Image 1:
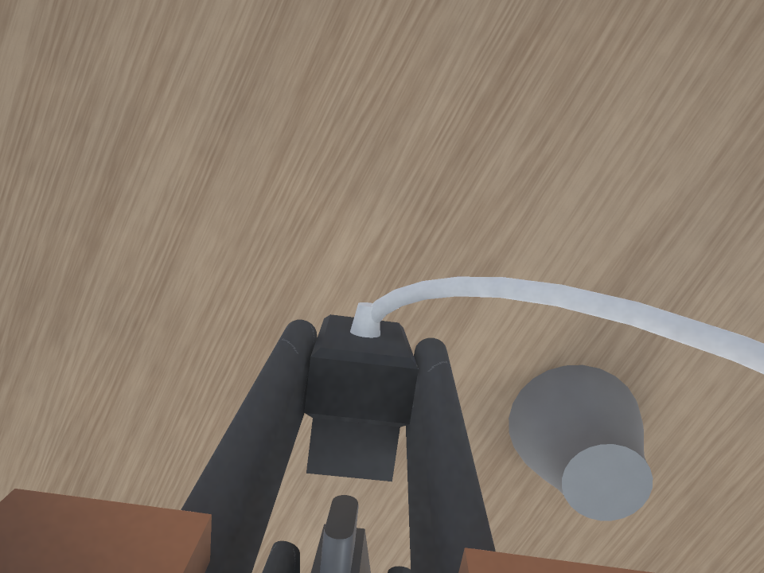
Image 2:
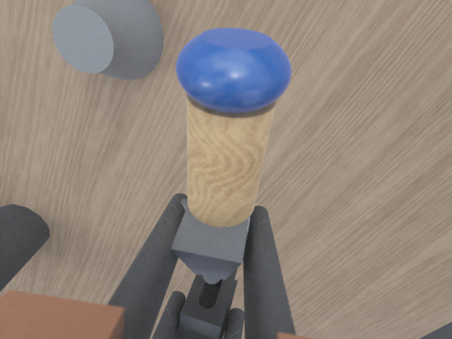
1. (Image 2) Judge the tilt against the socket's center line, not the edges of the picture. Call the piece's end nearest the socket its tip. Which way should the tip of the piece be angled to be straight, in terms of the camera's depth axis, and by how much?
Toward the camera, 2°

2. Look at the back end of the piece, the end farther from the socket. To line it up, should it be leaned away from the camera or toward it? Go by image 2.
Away

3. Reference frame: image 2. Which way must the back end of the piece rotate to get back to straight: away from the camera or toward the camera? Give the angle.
Away from the camera, 2°

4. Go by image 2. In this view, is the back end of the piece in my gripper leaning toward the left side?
Yes

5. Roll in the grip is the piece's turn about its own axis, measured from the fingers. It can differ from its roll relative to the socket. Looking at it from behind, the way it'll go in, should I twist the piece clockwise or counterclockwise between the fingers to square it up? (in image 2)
counterclockwise

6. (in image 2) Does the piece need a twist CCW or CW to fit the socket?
It needs a 5° twist CW.

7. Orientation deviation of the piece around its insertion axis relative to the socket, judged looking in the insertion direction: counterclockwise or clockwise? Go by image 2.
counterclockwise
